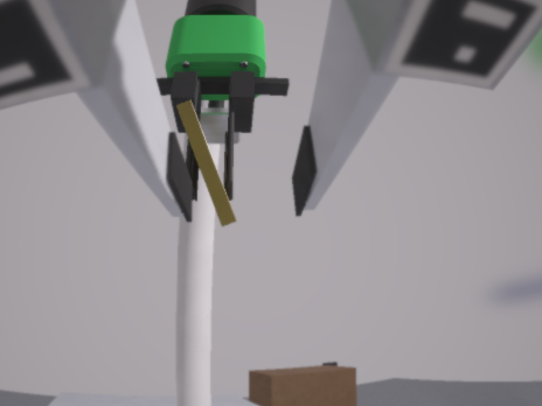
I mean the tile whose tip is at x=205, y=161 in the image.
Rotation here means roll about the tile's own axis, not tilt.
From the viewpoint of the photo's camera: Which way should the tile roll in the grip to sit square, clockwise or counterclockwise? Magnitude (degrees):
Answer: clockwise, 21.4°
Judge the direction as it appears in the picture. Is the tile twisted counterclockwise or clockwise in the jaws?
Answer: counterclockwise
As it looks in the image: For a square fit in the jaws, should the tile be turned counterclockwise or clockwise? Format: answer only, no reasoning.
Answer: clockwise
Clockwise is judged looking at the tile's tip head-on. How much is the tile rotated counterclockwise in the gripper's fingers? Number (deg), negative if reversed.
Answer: 21.4
